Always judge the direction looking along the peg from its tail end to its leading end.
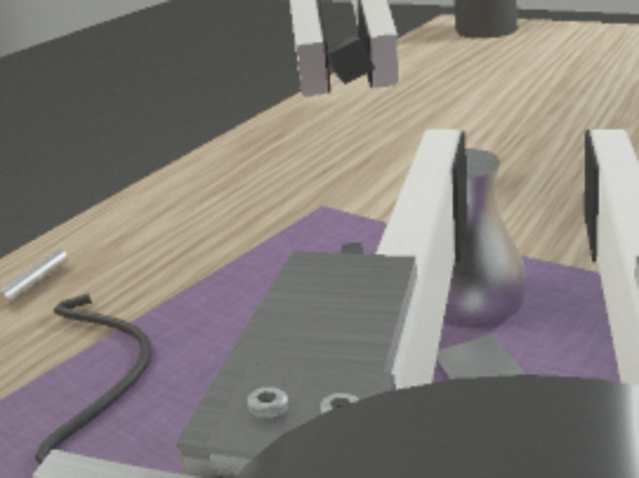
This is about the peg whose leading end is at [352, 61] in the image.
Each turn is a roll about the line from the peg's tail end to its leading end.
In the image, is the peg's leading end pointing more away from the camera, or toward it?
Toward
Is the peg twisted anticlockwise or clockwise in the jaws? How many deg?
20° clockwise
